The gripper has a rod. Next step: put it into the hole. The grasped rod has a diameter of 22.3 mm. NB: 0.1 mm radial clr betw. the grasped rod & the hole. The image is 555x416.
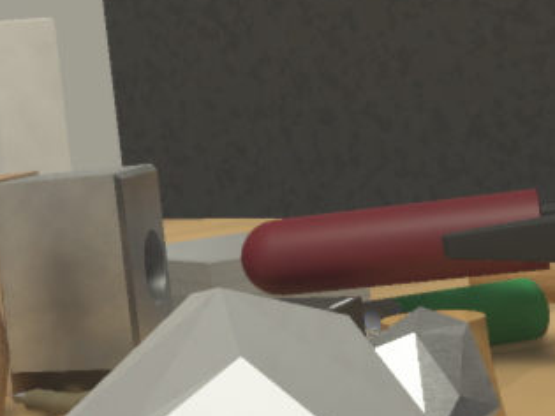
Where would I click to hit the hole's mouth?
[155, 266]
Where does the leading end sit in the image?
[242, 261]
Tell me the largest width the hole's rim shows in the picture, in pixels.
75 px
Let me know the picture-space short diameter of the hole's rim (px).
20 px
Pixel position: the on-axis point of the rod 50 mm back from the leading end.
[418, 242]
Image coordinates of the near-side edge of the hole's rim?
[144, 267]
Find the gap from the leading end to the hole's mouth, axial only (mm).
27.0 mm
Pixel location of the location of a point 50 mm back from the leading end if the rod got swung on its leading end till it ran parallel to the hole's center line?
[419, 250]
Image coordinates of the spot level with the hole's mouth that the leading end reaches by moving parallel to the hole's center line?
[153, 267]
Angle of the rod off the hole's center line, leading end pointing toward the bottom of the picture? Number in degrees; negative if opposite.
3
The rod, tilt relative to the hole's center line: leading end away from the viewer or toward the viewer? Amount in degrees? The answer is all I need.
Toward, 1°
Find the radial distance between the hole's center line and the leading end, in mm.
1.8 mm
